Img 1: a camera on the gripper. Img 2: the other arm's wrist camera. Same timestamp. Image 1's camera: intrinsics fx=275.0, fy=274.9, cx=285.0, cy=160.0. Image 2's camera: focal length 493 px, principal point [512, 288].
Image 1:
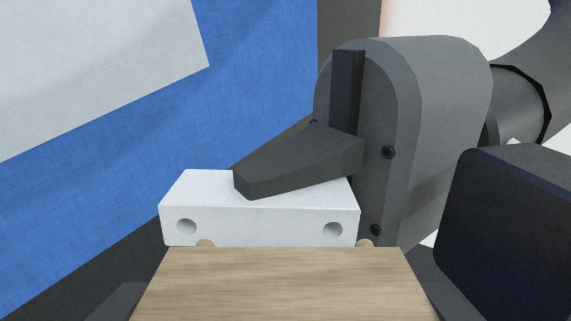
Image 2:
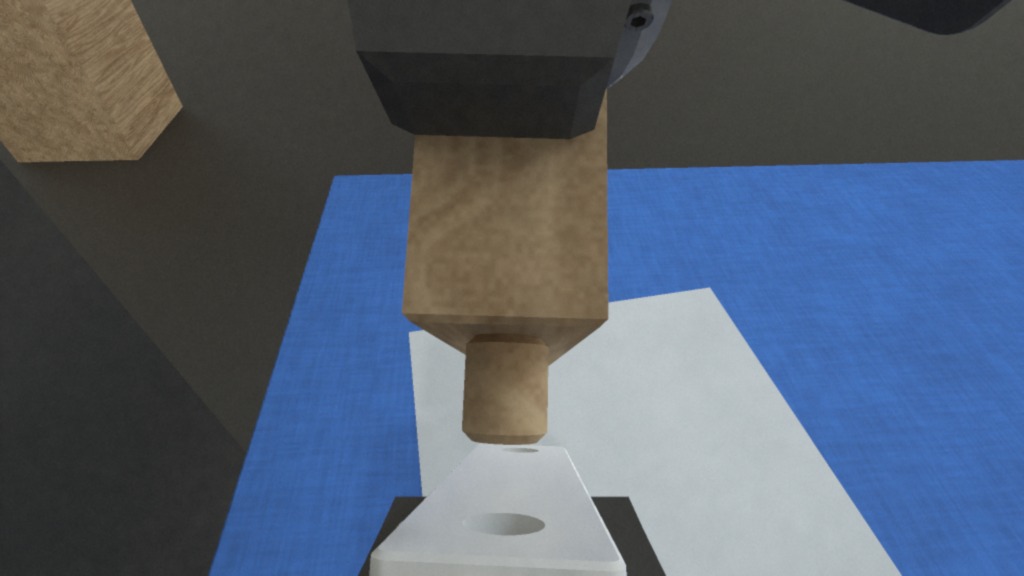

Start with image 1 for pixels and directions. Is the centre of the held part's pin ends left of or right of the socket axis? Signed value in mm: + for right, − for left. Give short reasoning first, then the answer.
Leading end at [284, 244], socket at [259, 228]
Gap along the axis ≈ 6.8 mm
Pushed straight in, it lands at [284, 229]
Its miss has a component of 24.9 px right
Scale that way ≈ 3.23 px/mm
Offset = 24.9 / 3.23 = 7.7 mm
=> 7.7
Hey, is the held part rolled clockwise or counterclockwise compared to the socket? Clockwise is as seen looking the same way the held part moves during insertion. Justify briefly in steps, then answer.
Across its leading end, its midline runs from [197, 244] to [372, 244]
Matched to the socket, that would run from [196, 242] to [371, 246]
So it's rolled about 2° counterclockwise
=> Counterclockwise
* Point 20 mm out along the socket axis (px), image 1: [253, 280]
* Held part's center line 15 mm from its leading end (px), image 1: [284, 287]
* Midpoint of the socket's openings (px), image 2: [515, 473]
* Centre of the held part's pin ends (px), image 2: [510, 418]
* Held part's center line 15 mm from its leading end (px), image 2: [514, 283]
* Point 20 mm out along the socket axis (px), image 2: [519, 309]
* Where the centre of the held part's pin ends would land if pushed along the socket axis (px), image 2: [508, 485]
